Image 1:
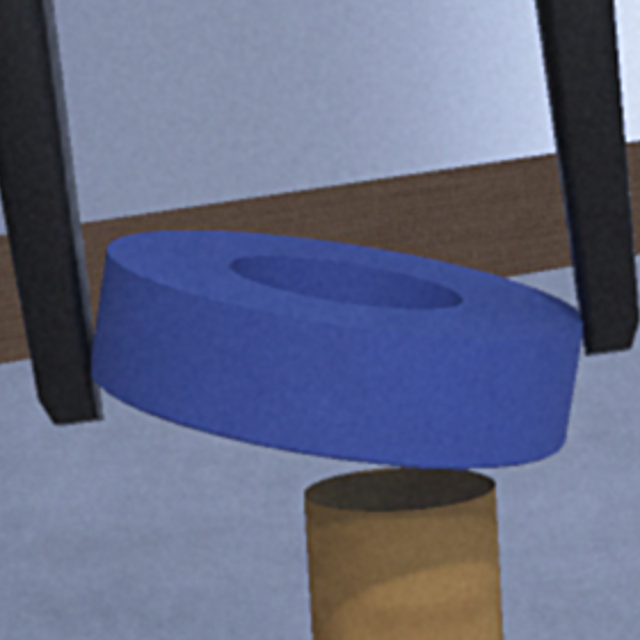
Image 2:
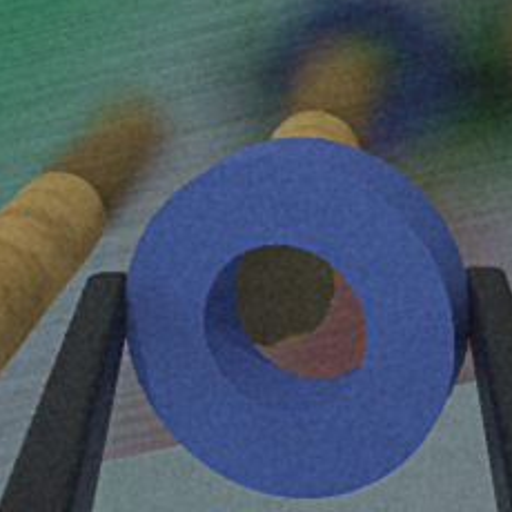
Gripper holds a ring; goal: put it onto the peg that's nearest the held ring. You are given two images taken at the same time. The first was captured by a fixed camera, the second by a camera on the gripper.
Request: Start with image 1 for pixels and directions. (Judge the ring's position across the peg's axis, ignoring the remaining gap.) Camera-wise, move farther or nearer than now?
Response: Farther
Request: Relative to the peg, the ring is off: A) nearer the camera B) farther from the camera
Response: A
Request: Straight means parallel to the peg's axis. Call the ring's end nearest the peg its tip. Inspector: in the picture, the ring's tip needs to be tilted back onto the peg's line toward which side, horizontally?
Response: Right
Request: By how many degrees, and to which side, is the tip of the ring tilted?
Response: 11.7° to the left
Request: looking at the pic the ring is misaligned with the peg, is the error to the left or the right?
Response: to the left
